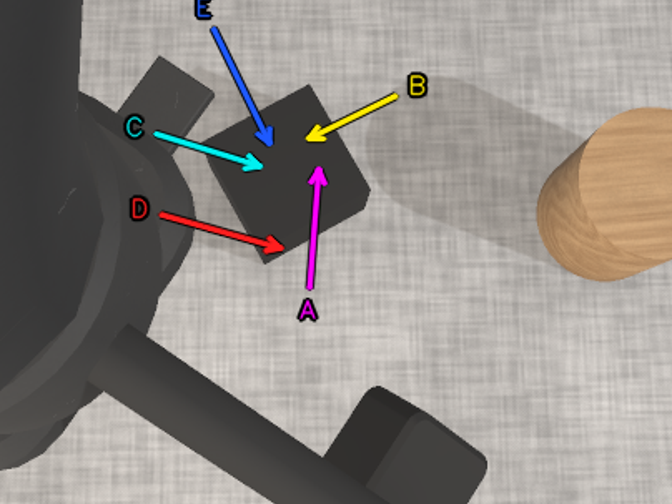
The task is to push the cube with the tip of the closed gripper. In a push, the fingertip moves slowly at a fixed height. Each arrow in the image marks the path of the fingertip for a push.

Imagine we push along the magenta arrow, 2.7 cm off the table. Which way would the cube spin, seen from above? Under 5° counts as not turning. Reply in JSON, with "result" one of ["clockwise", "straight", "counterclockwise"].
{"result": "counterclockwise"}
